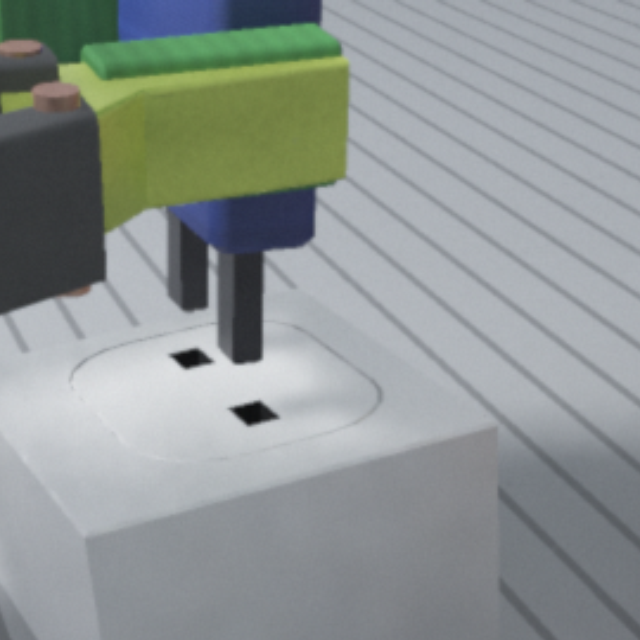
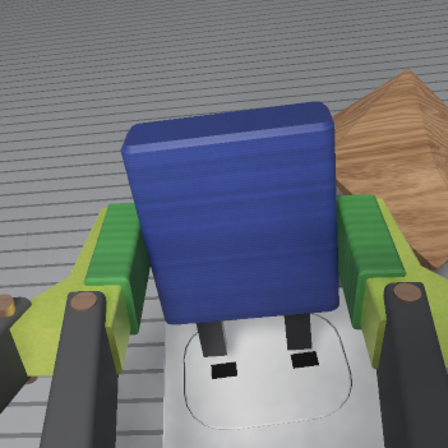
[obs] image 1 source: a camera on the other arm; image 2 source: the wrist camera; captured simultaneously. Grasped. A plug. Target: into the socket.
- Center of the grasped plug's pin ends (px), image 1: (212, 330)
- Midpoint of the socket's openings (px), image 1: (221, 384)
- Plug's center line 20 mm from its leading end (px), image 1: (212, 176)
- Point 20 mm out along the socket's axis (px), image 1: (206, 238)
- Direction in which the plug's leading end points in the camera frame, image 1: [-0.01, 0.85, 0.52]
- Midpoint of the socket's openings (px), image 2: (264, 365)
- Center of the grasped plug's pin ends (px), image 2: (257, 348)
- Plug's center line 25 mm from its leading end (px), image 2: (246, 274)
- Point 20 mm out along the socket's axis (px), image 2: (257, 316)
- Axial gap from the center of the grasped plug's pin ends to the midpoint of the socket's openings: 7.3 mm
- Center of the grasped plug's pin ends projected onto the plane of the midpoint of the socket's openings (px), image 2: (259, 365)
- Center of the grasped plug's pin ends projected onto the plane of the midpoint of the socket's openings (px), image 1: (218, 381)

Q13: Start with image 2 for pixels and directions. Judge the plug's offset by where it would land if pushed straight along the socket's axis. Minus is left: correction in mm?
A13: 1.3 mm

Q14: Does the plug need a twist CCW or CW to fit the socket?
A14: It needs a 4° twist CCW.

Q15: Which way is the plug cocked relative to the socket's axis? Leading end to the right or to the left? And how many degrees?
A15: 0°

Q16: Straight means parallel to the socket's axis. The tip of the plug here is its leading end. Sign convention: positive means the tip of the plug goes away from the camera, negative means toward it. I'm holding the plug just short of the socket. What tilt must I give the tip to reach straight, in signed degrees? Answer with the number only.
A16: 6

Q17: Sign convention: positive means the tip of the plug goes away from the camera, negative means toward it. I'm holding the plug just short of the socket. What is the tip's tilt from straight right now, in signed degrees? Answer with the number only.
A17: -6

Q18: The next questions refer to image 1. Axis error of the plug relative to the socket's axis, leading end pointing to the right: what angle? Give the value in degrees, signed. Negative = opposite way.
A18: -6

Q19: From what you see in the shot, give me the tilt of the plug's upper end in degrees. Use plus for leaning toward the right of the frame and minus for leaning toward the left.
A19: 6°
